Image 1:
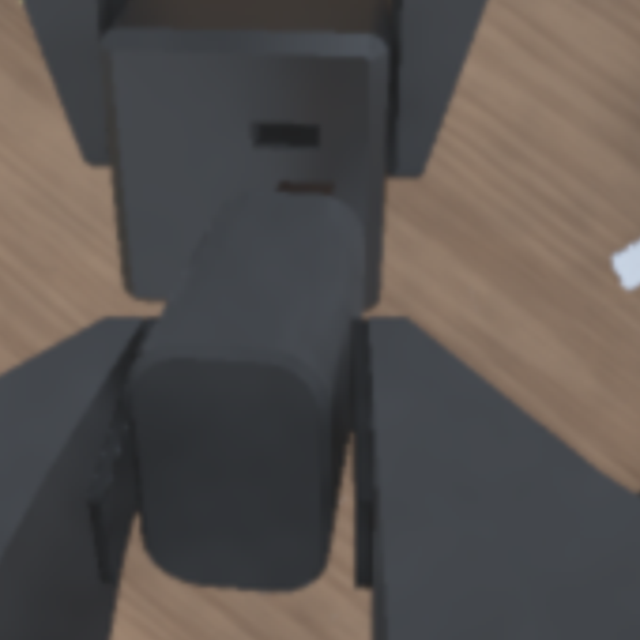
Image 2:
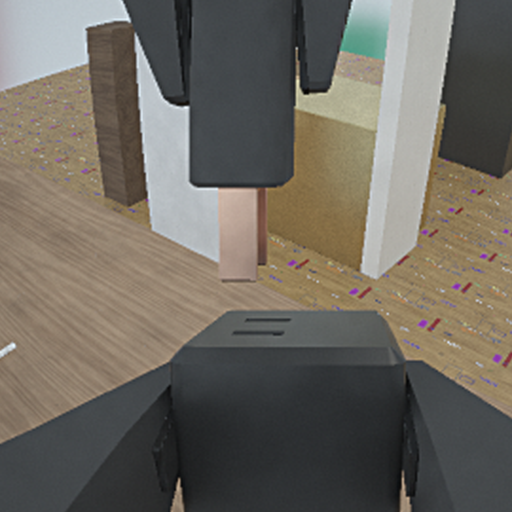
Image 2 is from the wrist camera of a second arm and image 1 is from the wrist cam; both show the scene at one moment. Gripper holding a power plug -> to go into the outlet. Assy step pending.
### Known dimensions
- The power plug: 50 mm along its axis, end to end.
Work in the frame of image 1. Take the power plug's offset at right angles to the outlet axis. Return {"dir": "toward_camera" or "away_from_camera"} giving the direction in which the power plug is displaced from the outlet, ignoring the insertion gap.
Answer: {"dir": "away_from_camera"}
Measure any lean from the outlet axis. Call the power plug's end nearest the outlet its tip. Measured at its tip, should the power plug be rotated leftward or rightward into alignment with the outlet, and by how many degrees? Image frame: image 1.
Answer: Leftward, 3.3°
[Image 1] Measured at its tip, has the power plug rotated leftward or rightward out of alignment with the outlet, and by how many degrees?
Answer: Rightward, 3.3°
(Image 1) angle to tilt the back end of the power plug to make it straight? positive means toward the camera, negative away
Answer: -7.6°
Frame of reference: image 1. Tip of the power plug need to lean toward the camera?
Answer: Yes
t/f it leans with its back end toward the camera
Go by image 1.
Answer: true
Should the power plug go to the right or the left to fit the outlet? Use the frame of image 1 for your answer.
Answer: It should go to the left.
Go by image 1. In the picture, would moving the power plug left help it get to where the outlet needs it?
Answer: Yes
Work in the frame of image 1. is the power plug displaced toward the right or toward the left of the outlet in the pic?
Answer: toward the right
